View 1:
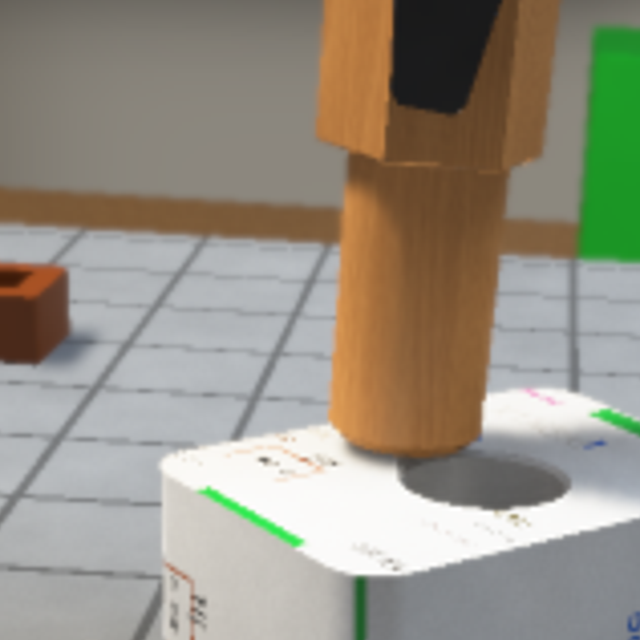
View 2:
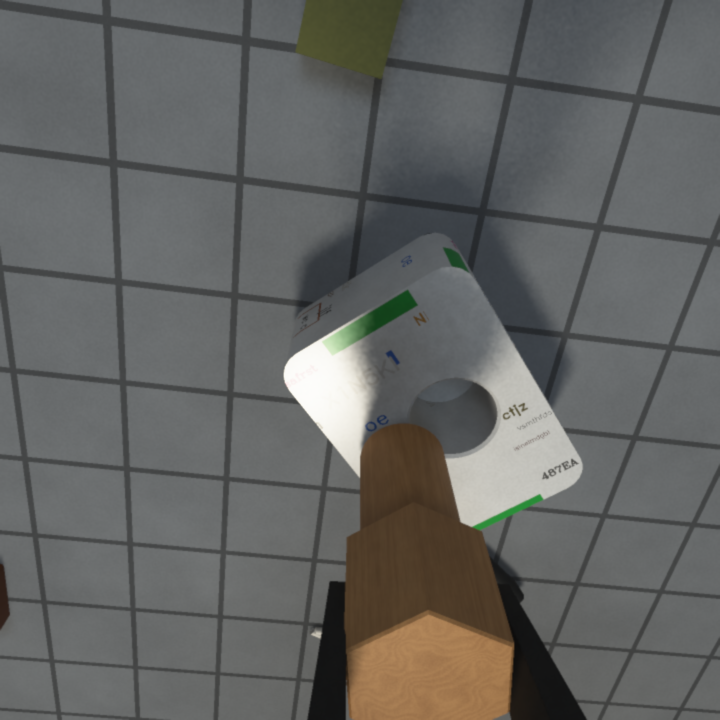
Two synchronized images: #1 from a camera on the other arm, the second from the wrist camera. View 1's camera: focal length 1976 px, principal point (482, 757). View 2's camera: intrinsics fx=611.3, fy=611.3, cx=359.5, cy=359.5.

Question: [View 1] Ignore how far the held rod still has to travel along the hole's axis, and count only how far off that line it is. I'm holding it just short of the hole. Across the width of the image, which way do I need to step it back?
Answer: To the right.

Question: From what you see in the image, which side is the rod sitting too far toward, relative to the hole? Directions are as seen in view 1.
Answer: The left

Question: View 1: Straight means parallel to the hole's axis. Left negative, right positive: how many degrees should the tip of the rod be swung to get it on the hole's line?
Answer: 3°

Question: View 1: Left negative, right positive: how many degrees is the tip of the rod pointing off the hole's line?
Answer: -3°

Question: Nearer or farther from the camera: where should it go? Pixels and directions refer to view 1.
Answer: nearer
